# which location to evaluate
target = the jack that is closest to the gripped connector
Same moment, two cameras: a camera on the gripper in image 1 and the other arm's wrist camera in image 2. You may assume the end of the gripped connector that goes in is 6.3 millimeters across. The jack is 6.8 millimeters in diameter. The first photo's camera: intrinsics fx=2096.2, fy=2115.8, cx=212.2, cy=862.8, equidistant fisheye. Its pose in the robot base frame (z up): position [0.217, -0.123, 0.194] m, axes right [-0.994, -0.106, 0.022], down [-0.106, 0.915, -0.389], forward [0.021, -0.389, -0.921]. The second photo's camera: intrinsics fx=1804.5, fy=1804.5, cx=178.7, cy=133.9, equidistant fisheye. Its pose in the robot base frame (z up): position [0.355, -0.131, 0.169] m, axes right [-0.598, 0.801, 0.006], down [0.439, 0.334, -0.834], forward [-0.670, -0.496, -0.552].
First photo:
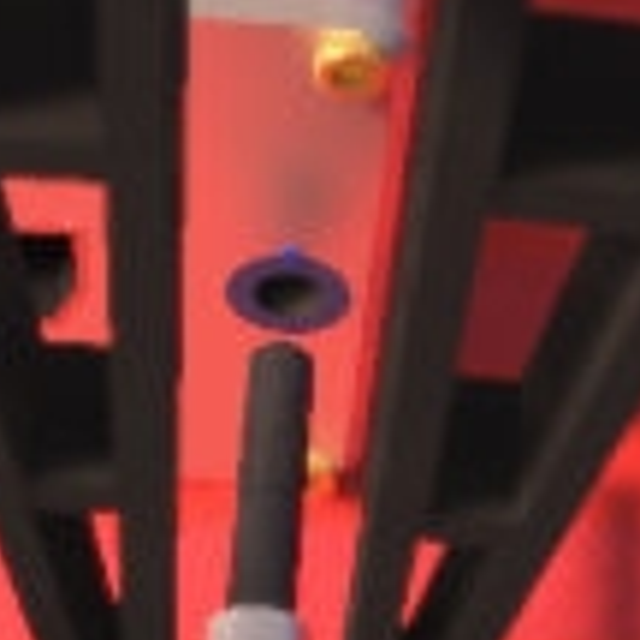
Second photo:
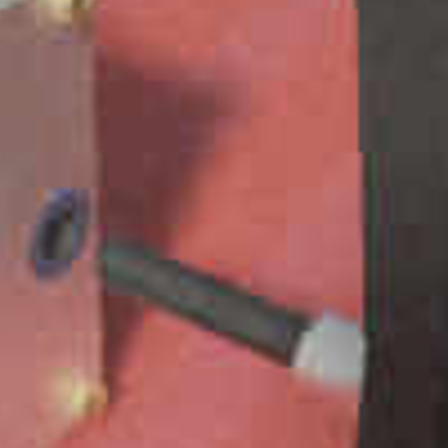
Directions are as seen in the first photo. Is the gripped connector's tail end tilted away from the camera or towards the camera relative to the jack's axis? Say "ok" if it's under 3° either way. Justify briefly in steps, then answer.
Tip at (282, 355)
20 mm back along its center line: (267, 536)
If it were straight, that would be at (267, 536)
The difference has a component of 0.1 px towards the camera
At about 5.99 px/mm, that's 0.1 / 5.99 = 0.0 mm
Its tail end leans asin(0.0 / 20) = 0° that way
Answer: ok
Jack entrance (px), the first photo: (288, 295)
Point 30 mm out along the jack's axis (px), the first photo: (266, 563)
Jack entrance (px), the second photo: (60, 235)
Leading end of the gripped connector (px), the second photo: (106, 257)
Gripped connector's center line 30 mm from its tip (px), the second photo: (315, 350)
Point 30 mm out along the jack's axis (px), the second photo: (263, 326)
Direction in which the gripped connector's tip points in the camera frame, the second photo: [-0.81, -0.32, 0.48]
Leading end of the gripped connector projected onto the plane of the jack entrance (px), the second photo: (60, 236)
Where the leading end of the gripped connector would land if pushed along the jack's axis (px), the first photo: (287, 295)
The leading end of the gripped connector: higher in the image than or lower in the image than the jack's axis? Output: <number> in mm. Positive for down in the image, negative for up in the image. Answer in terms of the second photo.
0.1
